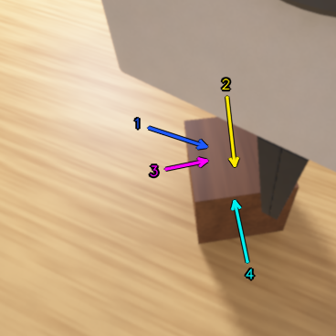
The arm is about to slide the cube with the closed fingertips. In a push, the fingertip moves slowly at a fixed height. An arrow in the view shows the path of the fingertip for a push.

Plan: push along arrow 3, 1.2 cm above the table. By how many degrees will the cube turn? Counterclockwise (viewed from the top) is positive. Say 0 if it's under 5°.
-25
